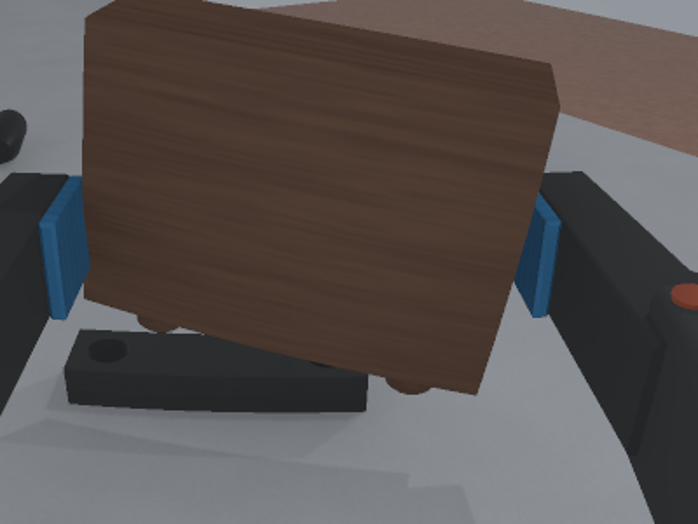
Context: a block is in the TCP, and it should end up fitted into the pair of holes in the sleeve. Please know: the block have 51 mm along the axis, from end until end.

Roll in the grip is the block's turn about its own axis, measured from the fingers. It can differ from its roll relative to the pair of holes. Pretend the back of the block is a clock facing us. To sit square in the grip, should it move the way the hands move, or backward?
It should move backward, 14°.

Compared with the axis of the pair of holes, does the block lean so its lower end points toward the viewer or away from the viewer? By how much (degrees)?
Away, 7 degrees

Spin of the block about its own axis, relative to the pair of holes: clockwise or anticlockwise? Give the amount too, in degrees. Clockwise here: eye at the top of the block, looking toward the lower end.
Clockwise, 14 degrees

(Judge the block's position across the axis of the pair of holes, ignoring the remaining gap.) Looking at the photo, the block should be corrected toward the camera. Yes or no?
No

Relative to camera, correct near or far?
Far

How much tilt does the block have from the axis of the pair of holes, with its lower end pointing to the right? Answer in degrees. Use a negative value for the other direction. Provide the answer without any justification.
-6

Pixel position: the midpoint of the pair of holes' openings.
(216, 354)

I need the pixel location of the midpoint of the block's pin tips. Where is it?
(281, 352)

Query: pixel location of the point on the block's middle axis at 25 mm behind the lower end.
(300, 217)

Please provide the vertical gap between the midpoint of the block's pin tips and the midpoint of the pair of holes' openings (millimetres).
12.5 mm

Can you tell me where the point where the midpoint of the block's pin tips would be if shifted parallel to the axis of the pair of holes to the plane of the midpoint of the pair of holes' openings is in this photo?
(281, 413)

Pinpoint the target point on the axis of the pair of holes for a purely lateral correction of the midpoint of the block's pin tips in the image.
(214, 296)

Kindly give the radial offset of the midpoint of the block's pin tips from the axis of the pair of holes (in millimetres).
20.6 mm
